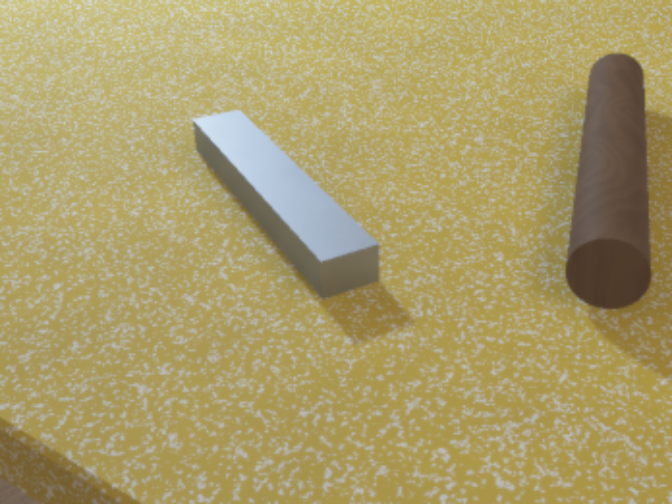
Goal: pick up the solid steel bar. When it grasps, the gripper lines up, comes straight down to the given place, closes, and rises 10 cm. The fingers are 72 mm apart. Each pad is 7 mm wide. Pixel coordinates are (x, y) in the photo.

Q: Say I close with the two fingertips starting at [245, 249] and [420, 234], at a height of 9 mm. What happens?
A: It swings in the fingers, since they grip too far from its center of mass.
